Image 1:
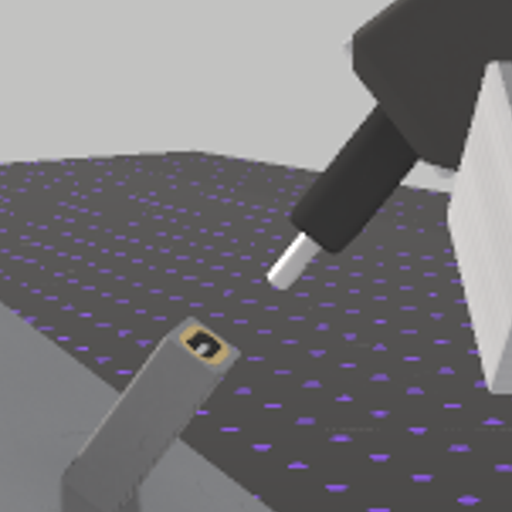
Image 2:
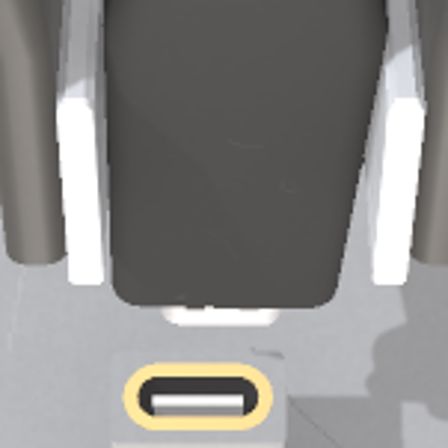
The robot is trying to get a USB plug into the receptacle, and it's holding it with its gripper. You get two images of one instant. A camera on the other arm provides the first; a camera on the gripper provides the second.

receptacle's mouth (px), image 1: (204,344)
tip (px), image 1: (280,278)
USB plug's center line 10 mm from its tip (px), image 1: (339,206)
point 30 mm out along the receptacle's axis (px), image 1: (371,122)
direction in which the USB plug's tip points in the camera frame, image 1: [-0.55, 0.75, 0.37]
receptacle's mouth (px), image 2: (198,397)
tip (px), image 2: (220,309)
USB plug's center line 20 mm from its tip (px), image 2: (232,174)
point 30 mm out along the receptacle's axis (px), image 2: (195,227)
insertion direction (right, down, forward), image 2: [0.00, 0.42, 0.91]
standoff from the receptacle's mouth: 11.3 mm
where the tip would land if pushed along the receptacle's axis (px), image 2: (220,367)
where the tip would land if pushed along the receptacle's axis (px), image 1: (218,360)
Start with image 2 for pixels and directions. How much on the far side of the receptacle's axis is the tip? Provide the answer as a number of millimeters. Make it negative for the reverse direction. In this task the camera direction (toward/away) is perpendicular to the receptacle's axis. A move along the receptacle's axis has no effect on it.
+2.3
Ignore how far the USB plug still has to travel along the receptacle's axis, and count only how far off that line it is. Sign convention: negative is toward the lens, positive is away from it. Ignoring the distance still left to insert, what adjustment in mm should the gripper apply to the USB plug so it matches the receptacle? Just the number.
-2.3
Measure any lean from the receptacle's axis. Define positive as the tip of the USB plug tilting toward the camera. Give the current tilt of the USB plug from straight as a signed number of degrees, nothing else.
1.9
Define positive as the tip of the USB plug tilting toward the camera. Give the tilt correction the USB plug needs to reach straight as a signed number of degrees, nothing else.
-1.9
